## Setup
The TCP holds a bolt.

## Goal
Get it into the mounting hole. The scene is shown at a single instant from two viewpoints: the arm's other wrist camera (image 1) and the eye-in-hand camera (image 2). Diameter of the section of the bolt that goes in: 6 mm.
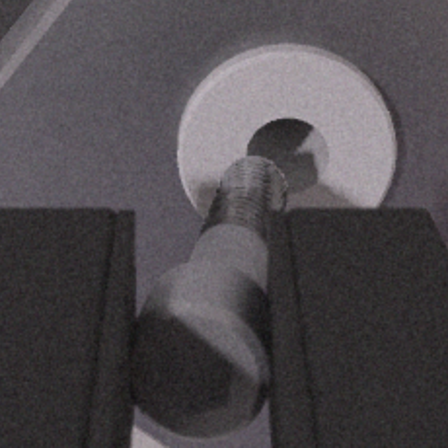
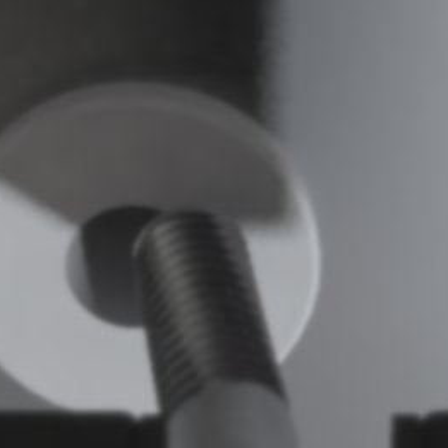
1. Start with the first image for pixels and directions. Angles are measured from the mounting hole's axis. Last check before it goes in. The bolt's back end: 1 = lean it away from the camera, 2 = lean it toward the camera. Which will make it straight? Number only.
1
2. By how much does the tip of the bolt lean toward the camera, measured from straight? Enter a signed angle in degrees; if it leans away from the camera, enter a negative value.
-7°
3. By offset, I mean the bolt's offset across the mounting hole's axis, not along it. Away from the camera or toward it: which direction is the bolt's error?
Away from the camera.
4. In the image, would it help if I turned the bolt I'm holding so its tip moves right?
No
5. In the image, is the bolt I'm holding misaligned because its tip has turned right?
Yes
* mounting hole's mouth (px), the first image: (287, 156)
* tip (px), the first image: (254, 187)
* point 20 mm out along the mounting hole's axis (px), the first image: (308, 287)
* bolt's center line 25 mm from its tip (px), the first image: (206, 338)
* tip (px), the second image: (188, 250)
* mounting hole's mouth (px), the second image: (134, 267)
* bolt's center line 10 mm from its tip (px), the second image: (216, 377)
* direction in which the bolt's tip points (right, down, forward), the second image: [-0.17, -0.39, 0.90]
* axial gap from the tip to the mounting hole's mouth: 1.8 mm
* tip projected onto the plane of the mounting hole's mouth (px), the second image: (190, 233)
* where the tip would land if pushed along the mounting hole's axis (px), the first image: (254, 177)
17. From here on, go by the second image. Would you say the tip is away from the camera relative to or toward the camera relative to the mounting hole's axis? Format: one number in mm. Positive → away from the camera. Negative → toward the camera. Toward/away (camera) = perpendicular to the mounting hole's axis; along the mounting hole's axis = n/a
-2.4
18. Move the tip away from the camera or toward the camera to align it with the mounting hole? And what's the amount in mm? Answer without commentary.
away, 2.4 mm
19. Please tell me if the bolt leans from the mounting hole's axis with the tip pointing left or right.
left
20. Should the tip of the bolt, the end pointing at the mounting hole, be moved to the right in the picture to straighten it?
Yes
